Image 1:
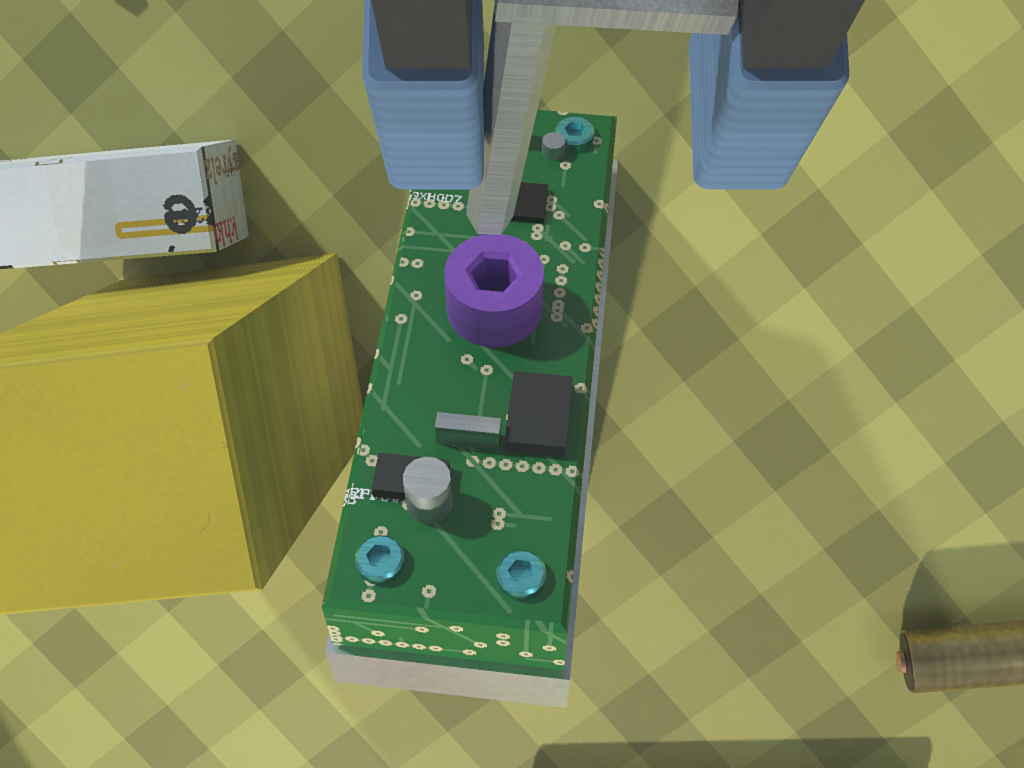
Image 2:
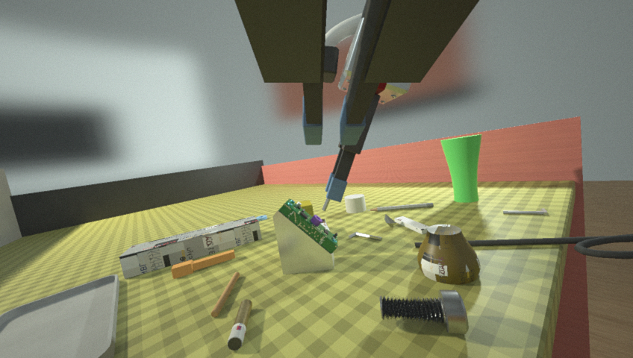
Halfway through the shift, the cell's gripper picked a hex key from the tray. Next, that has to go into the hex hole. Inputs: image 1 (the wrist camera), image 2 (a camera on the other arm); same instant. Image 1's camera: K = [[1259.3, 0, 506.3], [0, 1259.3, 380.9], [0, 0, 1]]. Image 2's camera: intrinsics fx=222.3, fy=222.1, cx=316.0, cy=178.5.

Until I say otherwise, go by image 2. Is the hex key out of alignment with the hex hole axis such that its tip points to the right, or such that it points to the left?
right
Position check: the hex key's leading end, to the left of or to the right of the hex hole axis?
left
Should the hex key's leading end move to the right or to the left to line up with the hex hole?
right
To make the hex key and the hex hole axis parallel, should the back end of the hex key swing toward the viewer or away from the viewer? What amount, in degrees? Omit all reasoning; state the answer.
away, 9.3°
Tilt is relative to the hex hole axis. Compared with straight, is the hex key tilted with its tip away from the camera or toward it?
It's tilted with its tip away from the camera.
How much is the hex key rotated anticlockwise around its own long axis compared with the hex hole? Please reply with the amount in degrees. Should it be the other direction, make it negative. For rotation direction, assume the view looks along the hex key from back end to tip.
6.7
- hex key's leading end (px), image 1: (489, 216)
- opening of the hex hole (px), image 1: (494, 271)
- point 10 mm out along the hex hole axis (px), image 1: (493, 215)
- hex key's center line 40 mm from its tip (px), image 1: (524, 20)
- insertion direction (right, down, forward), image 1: [0.00, 0.55, 0.83]
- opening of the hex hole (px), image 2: (318, 218)
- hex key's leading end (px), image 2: (323, 210)
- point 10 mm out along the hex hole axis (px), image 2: (323, 211)
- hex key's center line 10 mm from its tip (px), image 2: (326, 202)
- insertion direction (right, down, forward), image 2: [-0.63, 0.76, 0.14]
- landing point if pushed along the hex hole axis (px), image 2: (317, 217)
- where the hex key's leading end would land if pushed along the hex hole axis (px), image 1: (490, 280)
